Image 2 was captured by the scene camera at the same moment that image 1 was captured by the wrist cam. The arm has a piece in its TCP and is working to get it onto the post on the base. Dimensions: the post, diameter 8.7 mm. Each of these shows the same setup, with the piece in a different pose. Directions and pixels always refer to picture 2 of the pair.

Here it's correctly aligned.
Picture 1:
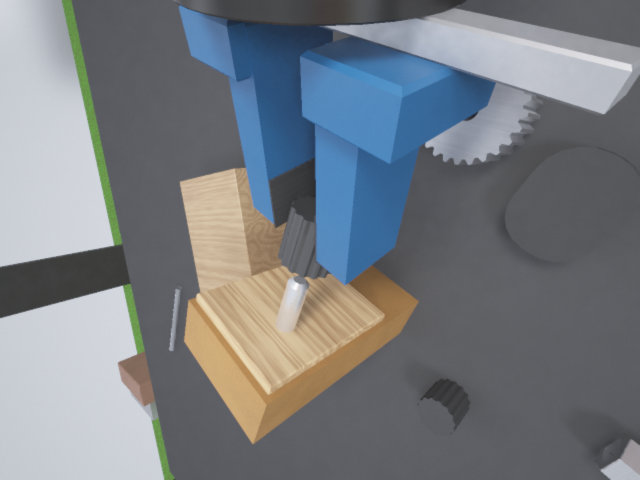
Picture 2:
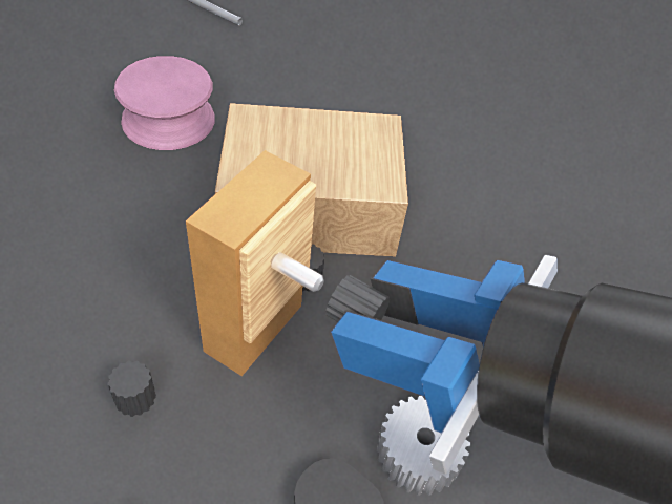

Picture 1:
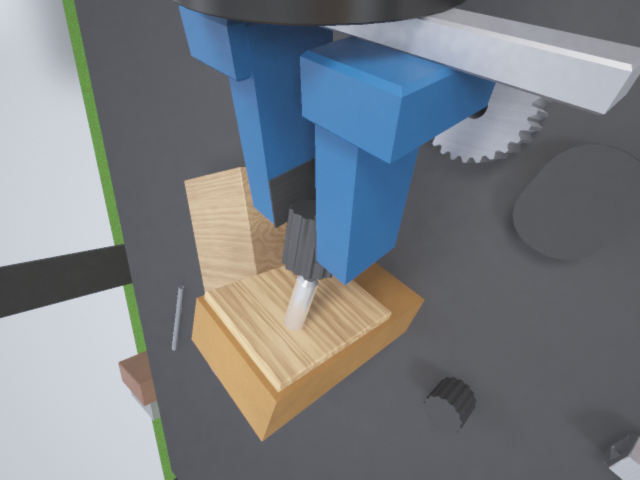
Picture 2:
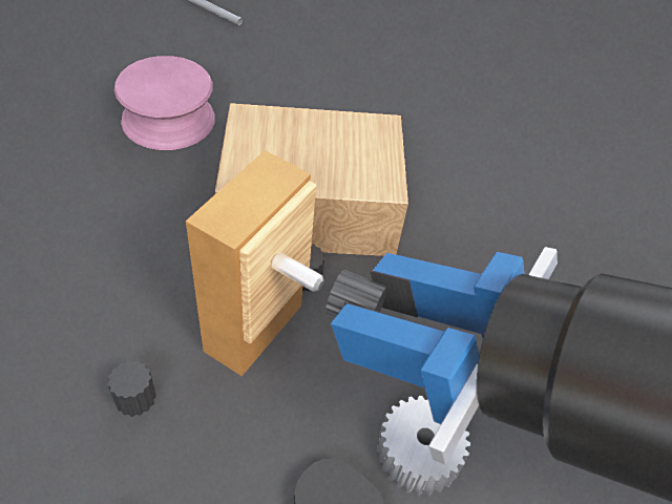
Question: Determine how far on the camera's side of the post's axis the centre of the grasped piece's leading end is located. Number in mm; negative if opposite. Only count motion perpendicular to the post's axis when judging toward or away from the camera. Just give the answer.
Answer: +2.6
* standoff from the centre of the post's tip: 8.3 mm

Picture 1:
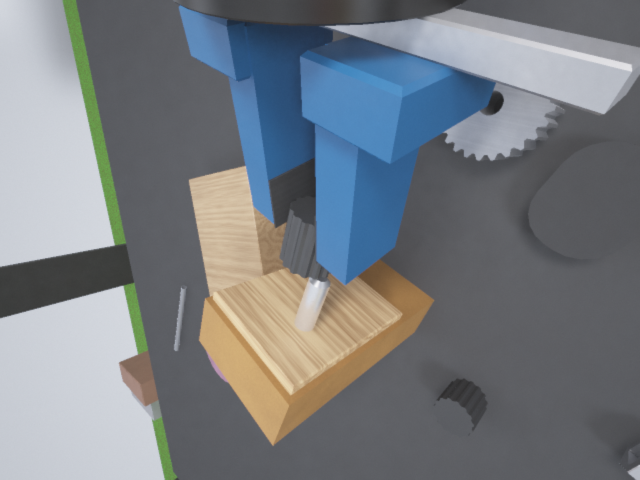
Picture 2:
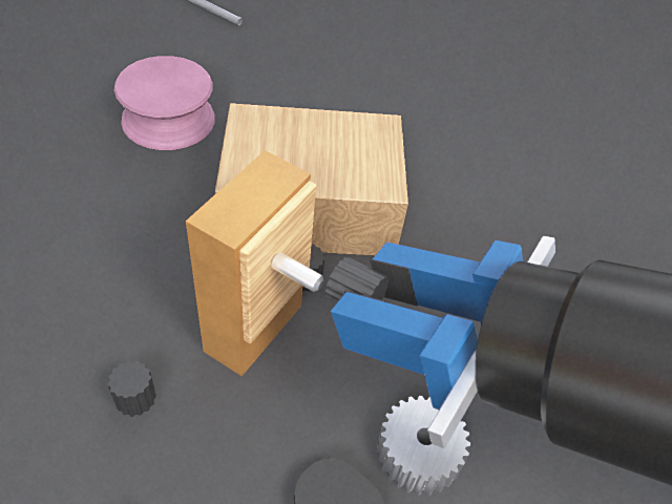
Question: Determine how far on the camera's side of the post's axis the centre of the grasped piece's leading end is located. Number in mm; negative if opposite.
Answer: -0.9
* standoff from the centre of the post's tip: 5.0 mm
